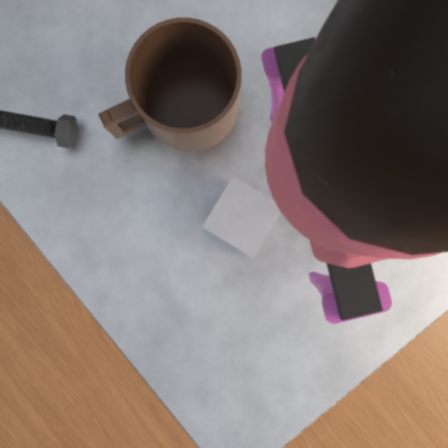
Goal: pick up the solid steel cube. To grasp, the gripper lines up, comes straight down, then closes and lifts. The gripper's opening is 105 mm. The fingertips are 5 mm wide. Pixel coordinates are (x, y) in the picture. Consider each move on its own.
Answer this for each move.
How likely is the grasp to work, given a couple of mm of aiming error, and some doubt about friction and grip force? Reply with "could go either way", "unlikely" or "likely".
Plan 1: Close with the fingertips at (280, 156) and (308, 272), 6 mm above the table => unlikely
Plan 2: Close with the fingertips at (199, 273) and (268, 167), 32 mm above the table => likely
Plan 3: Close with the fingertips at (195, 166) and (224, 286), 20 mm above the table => unlikely
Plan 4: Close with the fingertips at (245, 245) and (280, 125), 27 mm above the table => unlikely
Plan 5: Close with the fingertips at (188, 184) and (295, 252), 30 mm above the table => likely
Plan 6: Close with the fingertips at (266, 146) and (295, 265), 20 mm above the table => unlikely
